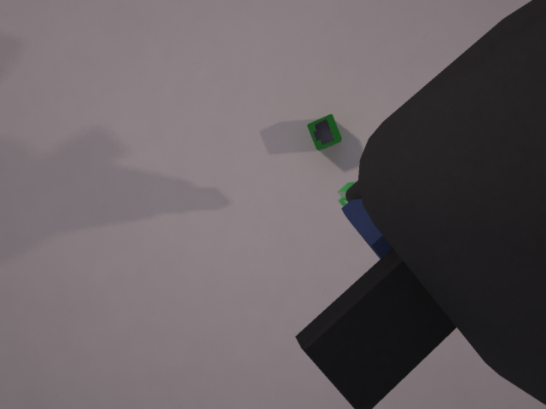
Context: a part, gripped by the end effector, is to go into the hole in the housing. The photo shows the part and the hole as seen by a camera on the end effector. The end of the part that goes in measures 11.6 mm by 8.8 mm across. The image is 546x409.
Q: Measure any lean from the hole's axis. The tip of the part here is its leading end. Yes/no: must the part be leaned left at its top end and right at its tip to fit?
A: yes
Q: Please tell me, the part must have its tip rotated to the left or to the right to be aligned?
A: To the right.
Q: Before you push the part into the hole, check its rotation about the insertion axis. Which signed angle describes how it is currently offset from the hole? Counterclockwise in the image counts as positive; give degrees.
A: +18°
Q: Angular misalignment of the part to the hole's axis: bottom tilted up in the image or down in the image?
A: Down
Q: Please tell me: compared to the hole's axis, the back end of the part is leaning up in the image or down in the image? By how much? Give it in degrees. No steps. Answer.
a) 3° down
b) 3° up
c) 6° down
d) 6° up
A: d
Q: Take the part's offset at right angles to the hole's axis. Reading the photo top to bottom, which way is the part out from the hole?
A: Toward the bottom
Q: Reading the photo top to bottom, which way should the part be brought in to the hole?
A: Toward the top
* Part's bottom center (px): (350,197)
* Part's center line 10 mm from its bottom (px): (358,197)
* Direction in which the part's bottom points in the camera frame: [-0.14, -0.02, 0.99]
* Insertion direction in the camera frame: [0.18, -0.13, 0.98]
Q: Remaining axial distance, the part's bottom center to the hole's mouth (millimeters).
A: Unclear when looking along the axis: about 17 to 37 mm. A look from the side would help.
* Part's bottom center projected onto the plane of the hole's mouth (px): (347,191)
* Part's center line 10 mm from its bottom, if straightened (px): (351,199)
